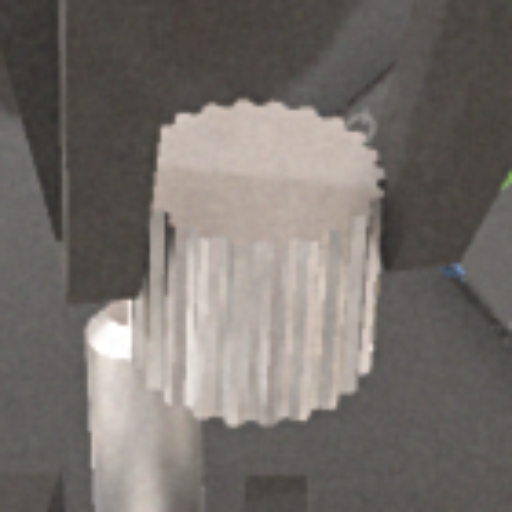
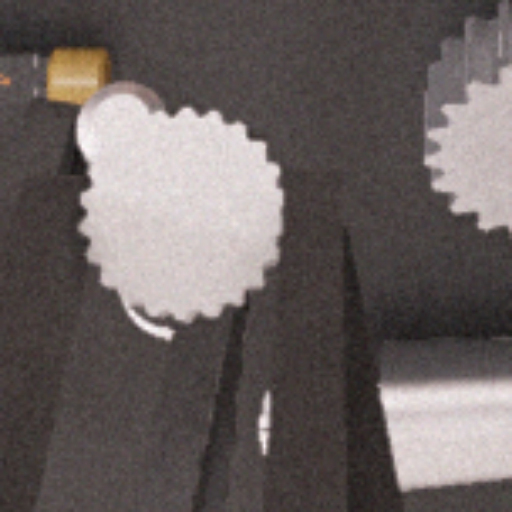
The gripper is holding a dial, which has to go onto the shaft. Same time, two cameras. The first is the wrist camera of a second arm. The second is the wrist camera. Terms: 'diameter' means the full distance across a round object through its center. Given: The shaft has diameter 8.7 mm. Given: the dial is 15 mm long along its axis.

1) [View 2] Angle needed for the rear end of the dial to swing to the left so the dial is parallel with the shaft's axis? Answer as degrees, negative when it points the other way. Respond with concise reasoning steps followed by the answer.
Leading end at (190, 222)
10 mm back along its center line: (186, 216)
If it were straight, that would be at (183, 199)
The difference has a component of 3.7 px to the right
At about 11.41 px/mm, that's 3.7 / 11.41 = 0.3 mm
Its rear end leans asin(0.3 / 10) = 2° that way, so its leading end points to the left
Answer: 2

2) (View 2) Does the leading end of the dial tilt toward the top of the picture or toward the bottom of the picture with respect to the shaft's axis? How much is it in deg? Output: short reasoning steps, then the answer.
Leading end at (190, 222)
10 mm back along its center line: (186, 216)
If it were straight, that would be at (183, 199)
The difference has a component of 16.5 px toward the bottom of the picture
At about 11.42 px/mm, that's 16.5 / 11.42 = 1.4 mm
Its rear end leans asin(1.4 / 10) = 8° that way, so its leading end points toward the top of the picture
Answer: 8° up

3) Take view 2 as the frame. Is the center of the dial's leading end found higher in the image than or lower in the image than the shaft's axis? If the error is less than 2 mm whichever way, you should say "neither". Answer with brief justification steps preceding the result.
Leading end at (190, 222), shaft at (121, 122)
Gap along the axis ≈ 2.1 mm
Pushed straight on, it lands at (192, 226)
Its miss has a component of 103.8 px toward the bottom of the picture
Scale that way ≈ 10.57 px/mm
Offset = 103.8 / 10.57 = 9.8 mm
Answer: Lower

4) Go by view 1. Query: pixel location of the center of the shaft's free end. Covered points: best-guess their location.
(142, 310)

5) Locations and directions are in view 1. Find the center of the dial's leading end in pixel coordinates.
(251, 345)

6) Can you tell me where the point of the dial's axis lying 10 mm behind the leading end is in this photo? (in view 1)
(256, 234)

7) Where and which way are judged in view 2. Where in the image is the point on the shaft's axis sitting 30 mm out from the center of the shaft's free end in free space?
(86, 31)

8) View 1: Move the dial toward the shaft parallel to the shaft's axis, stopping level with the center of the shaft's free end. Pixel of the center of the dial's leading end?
(252, 370)
